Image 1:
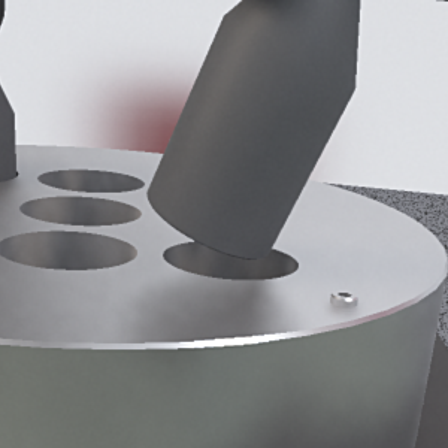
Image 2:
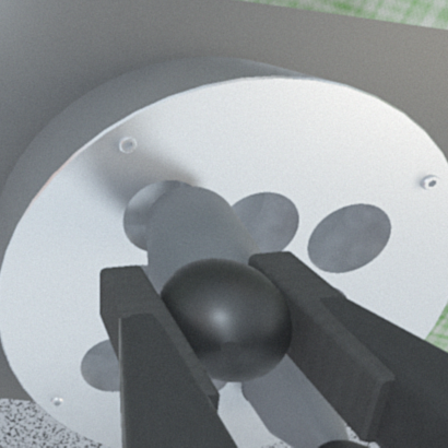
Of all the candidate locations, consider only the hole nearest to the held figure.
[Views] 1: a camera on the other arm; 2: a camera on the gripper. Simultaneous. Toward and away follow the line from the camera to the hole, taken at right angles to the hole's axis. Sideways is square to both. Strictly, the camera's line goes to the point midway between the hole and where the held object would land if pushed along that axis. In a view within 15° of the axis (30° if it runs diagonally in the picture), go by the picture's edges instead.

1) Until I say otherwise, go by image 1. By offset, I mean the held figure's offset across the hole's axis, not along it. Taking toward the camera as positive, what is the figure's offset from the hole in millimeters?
2 mm

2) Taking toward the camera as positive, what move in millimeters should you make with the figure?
-2 mm

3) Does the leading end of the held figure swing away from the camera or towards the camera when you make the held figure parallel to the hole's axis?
Towards

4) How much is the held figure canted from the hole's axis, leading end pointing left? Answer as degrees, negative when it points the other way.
21

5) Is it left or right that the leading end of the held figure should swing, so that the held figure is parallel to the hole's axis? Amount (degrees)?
21° right
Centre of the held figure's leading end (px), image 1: (208, 223)
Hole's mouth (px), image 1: (231, 259)
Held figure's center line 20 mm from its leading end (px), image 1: (253, 129)
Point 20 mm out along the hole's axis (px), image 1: (238, 157)
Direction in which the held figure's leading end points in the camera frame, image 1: [-0.44, 0.76, 0.48]
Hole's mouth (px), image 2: (164, 217)
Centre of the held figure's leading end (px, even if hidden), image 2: (190, 225)
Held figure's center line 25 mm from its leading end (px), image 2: (199, 254)
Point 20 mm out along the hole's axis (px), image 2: (190, 249)
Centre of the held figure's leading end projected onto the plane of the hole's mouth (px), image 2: (180, 215)
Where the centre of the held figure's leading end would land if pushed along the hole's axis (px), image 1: (206, 259)

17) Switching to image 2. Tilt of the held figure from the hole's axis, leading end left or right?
Right
